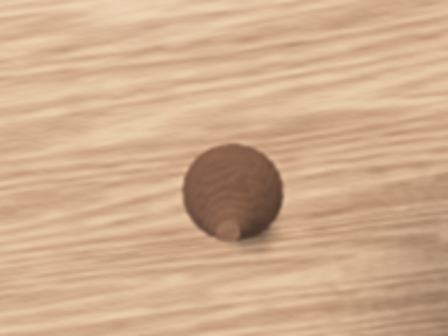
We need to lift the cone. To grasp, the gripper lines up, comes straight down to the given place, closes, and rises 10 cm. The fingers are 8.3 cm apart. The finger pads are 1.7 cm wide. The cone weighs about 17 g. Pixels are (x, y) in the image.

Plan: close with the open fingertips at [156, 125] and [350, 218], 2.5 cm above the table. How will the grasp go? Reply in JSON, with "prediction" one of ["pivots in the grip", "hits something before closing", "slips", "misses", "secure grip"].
{"prediction": "slips"}
